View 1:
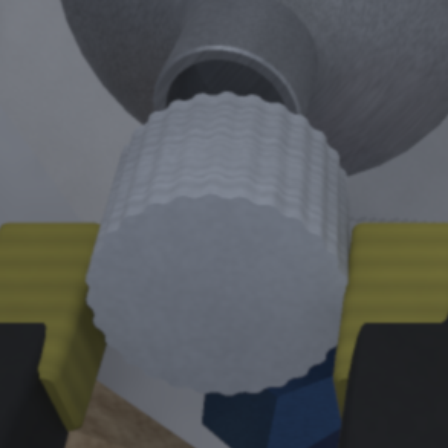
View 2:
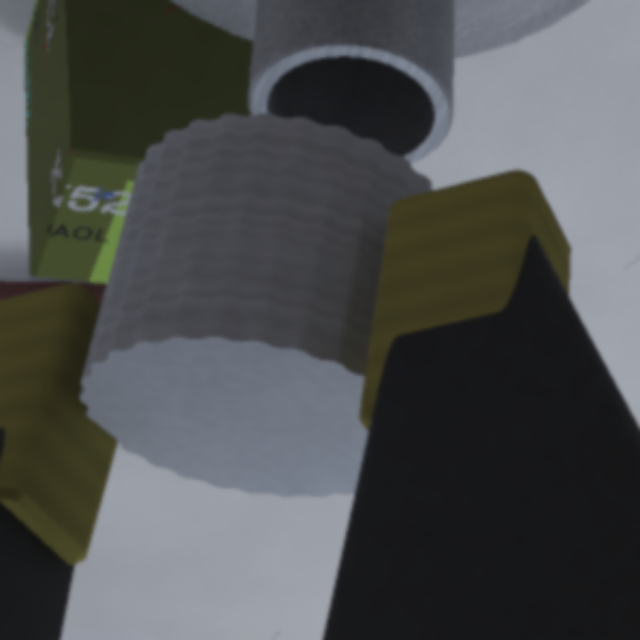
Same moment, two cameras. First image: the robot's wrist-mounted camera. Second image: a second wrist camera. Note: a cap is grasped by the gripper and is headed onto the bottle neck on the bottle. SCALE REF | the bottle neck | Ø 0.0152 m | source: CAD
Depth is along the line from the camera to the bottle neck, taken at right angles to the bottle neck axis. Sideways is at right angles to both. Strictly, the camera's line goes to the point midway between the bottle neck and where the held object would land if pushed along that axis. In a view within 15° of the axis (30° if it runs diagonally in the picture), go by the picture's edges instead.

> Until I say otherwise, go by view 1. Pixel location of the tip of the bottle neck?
(227, 115)

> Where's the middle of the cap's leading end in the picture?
(234, 193)

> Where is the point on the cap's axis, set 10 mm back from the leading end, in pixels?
(226, 254)

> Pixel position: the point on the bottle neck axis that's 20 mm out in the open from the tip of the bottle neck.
(183, 224)

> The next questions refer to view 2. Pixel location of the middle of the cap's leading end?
(297, 213)

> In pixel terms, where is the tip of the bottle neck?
(351, 113)

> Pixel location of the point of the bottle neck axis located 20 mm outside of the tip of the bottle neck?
(340, 337)

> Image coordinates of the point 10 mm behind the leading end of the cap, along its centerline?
(272, 334)

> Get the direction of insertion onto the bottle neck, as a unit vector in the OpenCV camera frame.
[-0.06, -0.86, 0.51]

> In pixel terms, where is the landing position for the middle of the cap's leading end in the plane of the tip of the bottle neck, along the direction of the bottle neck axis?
(305, 98)

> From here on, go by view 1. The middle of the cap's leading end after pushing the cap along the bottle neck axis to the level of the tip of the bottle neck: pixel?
(254, 138)

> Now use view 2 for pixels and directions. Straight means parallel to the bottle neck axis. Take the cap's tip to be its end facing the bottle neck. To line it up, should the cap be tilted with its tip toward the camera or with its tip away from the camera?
Tilt it 3° with its tip away from the camera.

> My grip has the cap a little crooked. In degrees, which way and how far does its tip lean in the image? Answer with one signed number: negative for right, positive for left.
-6°

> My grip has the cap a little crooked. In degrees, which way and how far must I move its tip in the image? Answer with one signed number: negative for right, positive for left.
6°

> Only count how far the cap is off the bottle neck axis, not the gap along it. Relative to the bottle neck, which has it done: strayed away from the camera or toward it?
toward

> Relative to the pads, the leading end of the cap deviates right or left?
right

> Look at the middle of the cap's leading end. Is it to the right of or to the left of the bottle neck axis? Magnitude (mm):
3.5 mm left

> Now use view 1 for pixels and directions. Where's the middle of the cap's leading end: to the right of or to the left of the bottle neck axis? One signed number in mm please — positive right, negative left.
3.4

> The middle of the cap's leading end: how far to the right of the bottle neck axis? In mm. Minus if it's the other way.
3.4

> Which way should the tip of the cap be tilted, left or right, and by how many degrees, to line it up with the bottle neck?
Right, 6 degrees
